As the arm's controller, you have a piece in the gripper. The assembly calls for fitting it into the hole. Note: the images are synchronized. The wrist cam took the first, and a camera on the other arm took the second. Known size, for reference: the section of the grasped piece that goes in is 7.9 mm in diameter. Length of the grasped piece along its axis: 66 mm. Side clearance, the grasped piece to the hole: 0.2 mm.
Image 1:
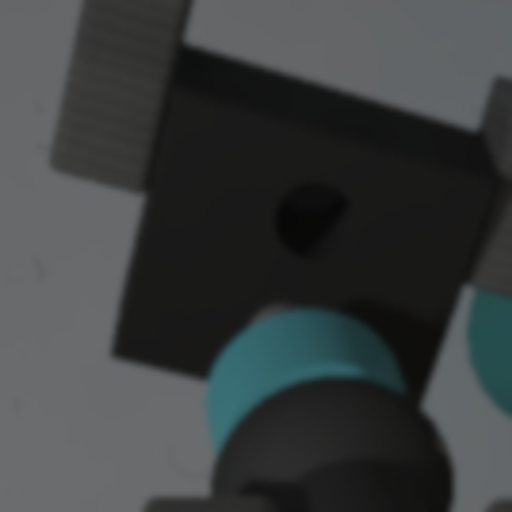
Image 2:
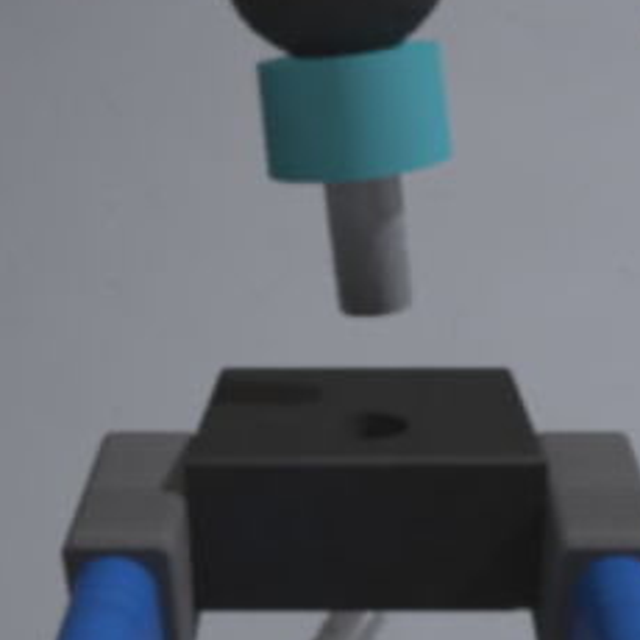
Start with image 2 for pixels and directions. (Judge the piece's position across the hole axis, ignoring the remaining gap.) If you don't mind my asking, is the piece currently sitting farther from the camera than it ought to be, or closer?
farther
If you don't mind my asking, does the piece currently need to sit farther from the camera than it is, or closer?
closer
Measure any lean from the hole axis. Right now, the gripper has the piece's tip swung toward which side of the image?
Right
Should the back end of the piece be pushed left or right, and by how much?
Right, 6°
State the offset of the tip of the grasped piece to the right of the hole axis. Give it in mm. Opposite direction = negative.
1
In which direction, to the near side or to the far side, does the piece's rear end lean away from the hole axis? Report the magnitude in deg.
near side, 2 degrees
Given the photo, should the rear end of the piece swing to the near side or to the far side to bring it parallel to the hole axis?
far side
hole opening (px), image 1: (315, 221)
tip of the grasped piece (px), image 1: (284, 338)
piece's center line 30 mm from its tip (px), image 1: (329, 481)
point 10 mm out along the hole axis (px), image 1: (317, 258)
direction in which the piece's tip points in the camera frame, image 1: [-0.20, -0.54, 0.82]
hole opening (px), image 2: (367, 425)
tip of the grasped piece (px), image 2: (376, 306)
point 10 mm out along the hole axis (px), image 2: (367, 329)
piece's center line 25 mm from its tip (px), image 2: (347, 56)
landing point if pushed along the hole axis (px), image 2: (375, 397)
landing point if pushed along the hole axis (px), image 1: (283, 298)
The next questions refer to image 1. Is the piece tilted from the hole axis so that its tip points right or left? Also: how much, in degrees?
left, 7 degrees
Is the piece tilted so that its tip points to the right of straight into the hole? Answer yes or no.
no
